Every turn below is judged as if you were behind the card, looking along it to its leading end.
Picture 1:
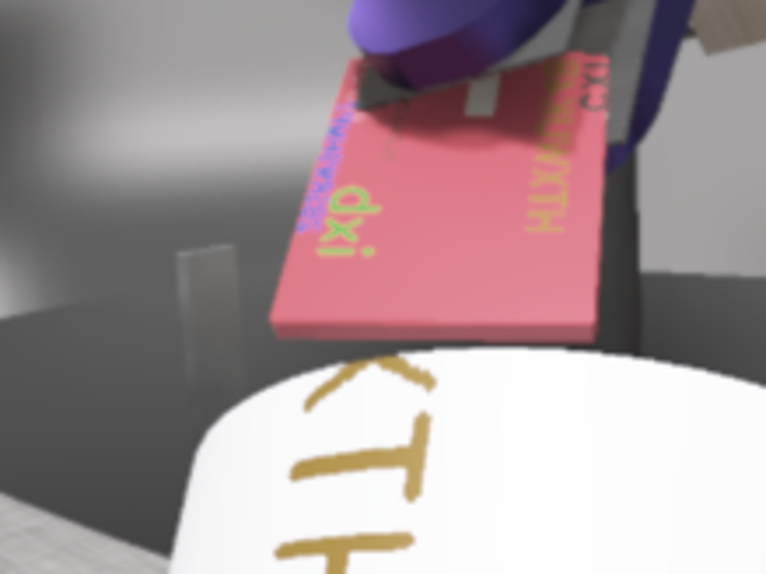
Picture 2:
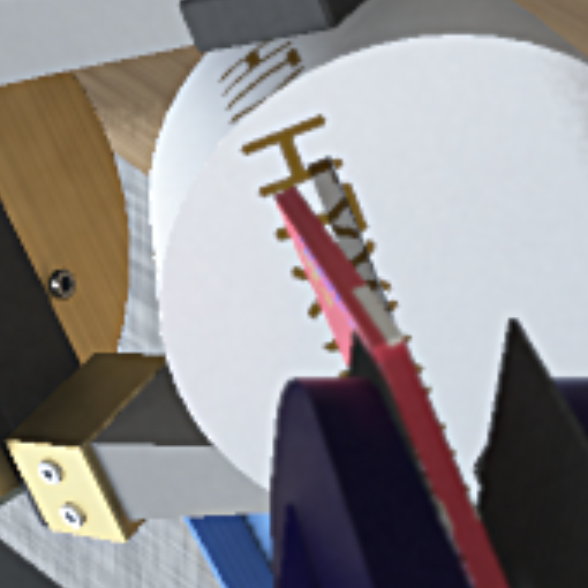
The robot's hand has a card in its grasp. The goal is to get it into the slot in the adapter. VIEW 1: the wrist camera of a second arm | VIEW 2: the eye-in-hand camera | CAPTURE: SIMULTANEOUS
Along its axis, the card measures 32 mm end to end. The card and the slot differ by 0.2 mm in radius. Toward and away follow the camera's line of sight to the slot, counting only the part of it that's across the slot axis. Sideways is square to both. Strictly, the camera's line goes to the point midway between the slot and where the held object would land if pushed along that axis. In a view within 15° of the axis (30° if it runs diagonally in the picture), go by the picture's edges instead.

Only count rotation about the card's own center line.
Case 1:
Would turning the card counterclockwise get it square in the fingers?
no
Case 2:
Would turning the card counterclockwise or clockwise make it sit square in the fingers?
clockwise
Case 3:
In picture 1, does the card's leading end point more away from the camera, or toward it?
toward
